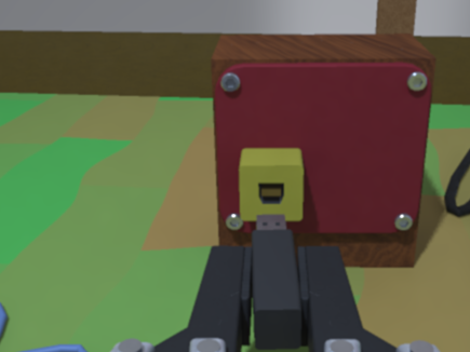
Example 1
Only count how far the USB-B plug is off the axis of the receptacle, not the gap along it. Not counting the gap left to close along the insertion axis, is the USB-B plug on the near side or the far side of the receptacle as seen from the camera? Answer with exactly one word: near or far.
near
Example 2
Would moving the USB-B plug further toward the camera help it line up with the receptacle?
No
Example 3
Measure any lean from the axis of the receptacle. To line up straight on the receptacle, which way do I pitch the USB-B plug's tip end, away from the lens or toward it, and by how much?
Away from the lens, 2°
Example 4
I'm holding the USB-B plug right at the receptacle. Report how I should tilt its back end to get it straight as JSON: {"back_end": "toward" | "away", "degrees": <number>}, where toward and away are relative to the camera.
{"back_end": "toward", "degrees": 2}
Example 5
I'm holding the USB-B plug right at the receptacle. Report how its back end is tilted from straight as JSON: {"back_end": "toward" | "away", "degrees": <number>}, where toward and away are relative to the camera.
{"back_end": "away", "degrees": 2}
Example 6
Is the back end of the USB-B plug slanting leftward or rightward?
It slants rightward.
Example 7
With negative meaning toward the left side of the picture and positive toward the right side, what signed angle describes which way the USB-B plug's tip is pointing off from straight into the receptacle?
-2°
